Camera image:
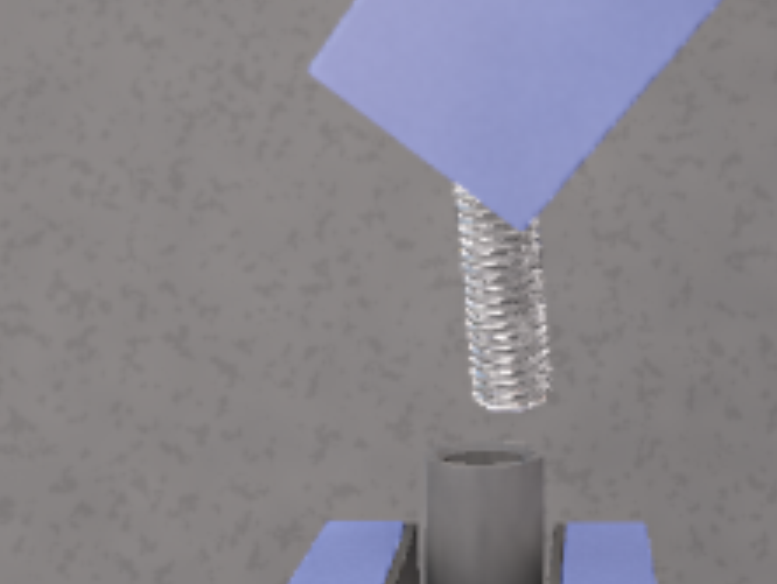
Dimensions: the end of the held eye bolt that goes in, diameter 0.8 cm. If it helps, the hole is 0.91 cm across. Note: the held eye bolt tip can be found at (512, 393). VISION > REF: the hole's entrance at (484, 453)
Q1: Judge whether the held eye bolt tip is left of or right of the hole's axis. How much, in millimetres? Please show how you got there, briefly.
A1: Tip at (512, 393), hole at (484, 453)
Gap along the axis ≈ 8.7 mm
Pushed straight in, it lands at (512, 477)
Its miss has a component of 28.3 px right
Scale that way ≈ 9.55 px/mm
Offset = 28.3 / 9.55 = 3.0 mm
So: 3.0 mm right
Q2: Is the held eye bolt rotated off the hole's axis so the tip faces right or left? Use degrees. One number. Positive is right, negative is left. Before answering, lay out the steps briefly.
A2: Tip at (512, 393)
10 mm back along its center line: (505, 305)
If it were straight, that would be at (511, 295)
The difference has a component of 7.2 px left
At about 10.22 px/mm, that's 7.2 / 10.22 = 0.7 mm
Its rear end leans asin(0.7 / 10) = 4° that way, so its tip points right
So: 4
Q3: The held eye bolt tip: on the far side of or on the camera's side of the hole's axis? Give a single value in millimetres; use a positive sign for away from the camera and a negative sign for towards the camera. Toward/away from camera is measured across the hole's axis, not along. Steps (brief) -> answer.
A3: Tip at (512, 393), hole at (484, 453)
Gap along the axis ≈ 8.7 mm
Pushed straight in, it lands at (512, 477)
Its miss has a component of 24.9 px towards the camera
Scale that way ≈ 2.24 px/mm
Offset = 24.9 / 2.24 = 11.1 mm
So: -11.1
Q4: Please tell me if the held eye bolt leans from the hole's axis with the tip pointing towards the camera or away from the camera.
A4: away
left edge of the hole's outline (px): (442, 453)
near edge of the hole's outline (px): (483, 463)
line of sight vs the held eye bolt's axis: 60°
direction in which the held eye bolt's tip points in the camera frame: [0.03, 0.88, 0.48]
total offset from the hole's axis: 11.5 mm
